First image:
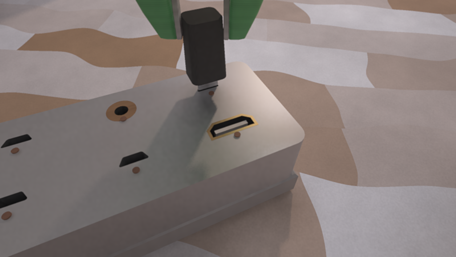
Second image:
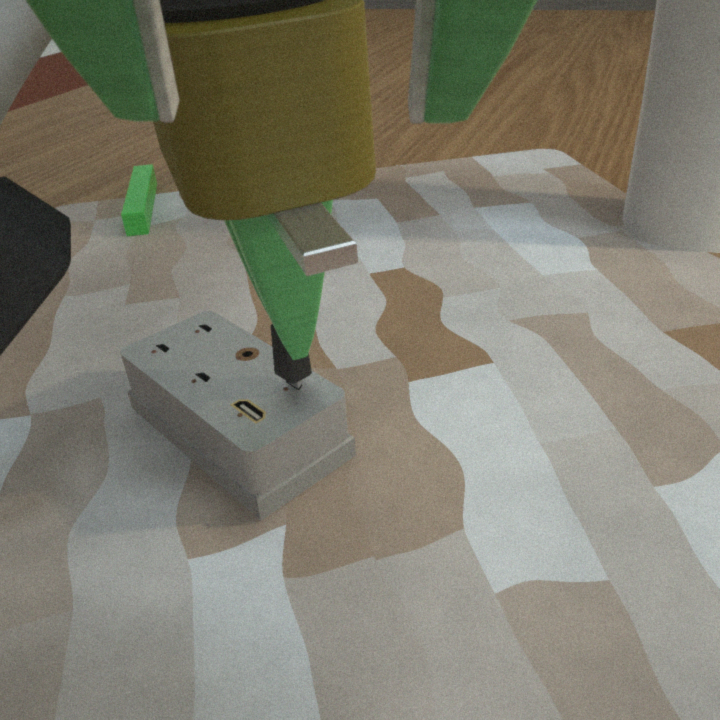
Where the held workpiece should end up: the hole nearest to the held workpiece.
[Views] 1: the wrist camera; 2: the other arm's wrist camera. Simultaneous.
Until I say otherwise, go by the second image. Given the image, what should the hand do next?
It's lined up and straight, so slide it straight in.
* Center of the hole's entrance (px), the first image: [207, 86]
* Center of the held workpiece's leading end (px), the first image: [207, 85]
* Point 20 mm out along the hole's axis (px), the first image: [203, 35]
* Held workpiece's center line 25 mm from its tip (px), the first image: [201, 17]
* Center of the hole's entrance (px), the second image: [294, 384]
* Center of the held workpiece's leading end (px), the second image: [294, 383]
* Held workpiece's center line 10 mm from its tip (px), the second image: [291, 361]
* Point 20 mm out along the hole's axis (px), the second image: [289, 340]
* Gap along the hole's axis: 0.4 mm
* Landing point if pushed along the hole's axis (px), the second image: [294, 384]
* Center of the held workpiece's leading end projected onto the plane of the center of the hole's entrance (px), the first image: [207, 86]
